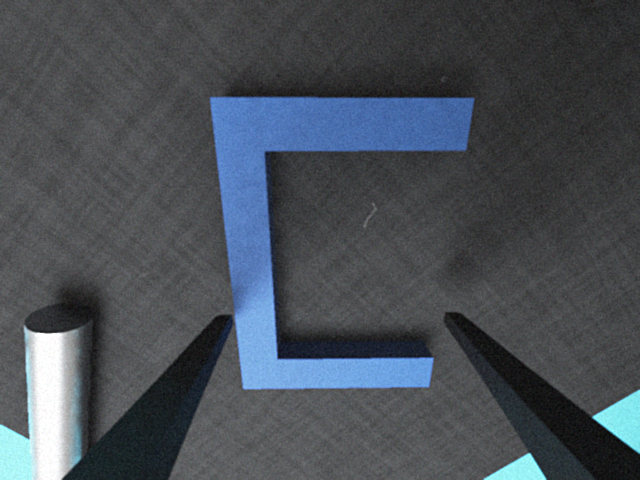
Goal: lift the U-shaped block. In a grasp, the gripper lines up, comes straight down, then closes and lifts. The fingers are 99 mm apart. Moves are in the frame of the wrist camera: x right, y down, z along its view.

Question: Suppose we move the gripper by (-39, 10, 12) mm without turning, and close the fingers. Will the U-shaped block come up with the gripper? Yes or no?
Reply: Yes

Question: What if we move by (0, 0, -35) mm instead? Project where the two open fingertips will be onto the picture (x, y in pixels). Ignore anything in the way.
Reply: (200, 347) and (489, 344)

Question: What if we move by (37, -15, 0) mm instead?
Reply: (311, 287) and (522, 285)
